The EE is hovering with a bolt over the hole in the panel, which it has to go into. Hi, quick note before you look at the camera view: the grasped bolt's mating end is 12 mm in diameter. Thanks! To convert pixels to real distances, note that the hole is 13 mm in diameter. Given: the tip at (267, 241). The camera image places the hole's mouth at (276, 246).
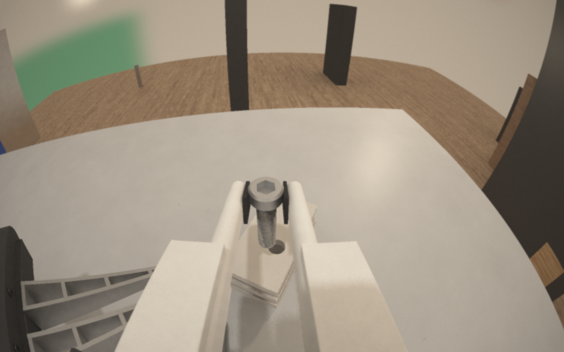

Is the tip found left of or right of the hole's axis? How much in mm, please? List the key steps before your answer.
Tip at (267, 241), hole at (276, 246)
Gap along the axis ≈ 16.0 mm
Pushed straight in, it lands at (267, 252)
Its miss has a component of 9.1 px left
Scale that way ≈ 1.36 px/mm
Offset = 9.1 / 1.36 = 6.7 mm
So: Left, 6.7 mm
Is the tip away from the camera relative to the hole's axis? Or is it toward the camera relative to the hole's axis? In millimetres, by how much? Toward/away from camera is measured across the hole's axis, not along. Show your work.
Tip at (267, 241), hole at (276, 246)
Gap along the axis ≈ 16.0 mm
Pushed straight in, it lands at (267, 252)
Its miss has a component of 6.2 px toward the camera
Scale that way ≈ 1.15 px/mm
Offset = 6.2 / 1.15 = 5.4 mm
So: Toward, 5.4 mm
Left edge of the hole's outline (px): (267, 246)
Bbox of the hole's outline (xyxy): [267, 239, 285, 254]
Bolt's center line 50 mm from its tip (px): (265, 189)
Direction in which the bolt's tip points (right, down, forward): [-0.03, 0.75, 0.66]
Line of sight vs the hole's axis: 31°
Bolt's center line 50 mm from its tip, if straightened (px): (265, 189)
